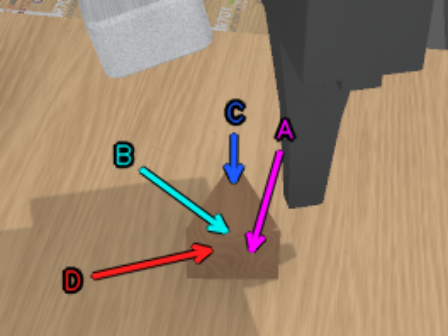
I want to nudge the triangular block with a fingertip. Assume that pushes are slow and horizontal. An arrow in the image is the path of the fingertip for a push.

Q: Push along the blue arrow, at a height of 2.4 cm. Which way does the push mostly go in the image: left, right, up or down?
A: down

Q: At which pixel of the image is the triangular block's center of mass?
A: (233, 229)

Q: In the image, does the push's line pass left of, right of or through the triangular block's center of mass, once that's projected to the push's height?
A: Through it

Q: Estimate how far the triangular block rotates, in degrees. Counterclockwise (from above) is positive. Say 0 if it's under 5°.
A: 0
